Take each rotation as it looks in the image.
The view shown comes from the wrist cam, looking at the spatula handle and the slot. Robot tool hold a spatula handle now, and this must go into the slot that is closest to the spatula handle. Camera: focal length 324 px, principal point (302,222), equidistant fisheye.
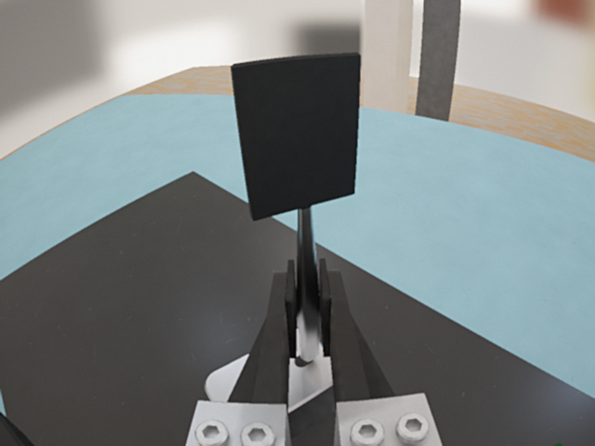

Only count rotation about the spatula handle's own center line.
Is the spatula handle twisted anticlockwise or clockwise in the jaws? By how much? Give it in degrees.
anticlockwise, 22°
